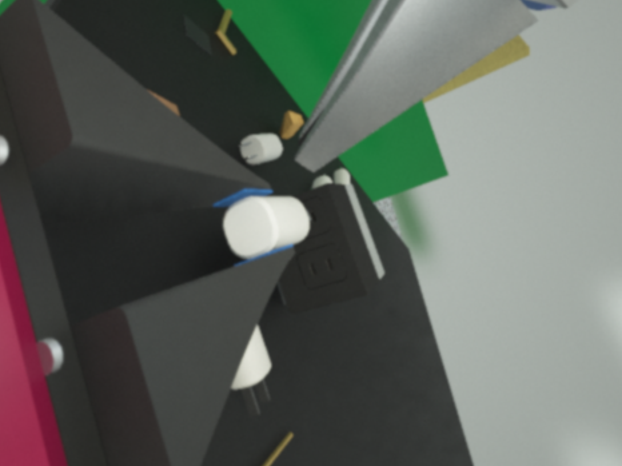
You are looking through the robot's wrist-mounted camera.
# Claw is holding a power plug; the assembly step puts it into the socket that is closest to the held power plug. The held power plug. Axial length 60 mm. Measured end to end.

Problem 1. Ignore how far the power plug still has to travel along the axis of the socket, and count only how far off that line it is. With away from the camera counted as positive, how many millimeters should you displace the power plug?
8.7 mm
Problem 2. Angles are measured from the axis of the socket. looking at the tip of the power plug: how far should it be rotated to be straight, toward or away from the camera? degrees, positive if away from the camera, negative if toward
-3°
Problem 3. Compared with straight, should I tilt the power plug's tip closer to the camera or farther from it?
Closer to the camera.
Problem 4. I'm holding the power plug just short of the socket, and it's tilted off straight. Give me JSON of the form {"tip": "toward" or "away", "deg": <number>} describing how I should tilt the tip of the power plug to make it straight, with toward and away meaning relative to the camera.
{"tip": "toward", "deg": 3}
